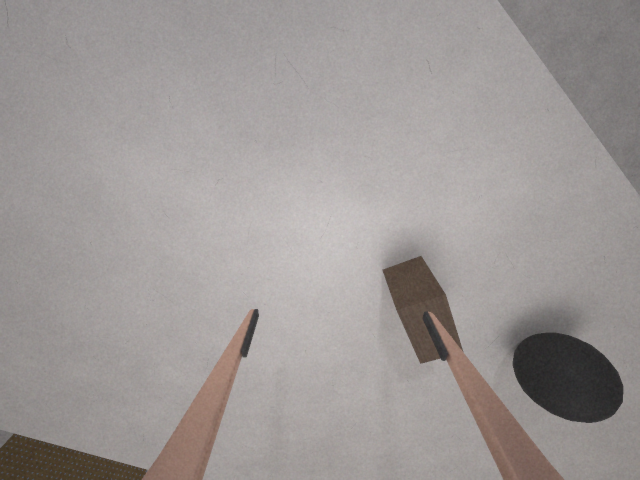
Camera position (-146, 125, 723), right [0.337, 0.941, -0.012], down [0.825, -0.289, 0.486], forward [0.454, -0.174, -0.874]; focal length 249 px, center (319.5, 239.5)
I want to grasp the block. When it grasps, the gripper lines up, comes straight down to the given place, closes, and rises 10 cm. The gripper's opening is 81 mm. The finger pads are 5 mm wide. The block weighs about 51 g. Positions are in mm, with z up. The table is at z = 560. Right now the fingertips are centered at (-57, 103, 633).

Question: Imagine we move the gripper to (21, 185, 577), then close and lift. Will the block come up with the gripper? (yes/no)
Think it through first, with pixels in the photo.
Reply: Open fingertips: (414, 303) and (519, 304)
Their height above the table: 17 mm
Way in: a finger hits the block at (424, 333).
Answer: no

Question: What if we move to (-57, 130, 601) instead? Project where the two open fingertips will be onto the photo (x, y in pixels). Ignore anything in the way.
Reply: (311, 261) and (449, 262)

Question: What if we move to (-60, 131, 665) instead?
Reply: (305, 354) and (533, 358)
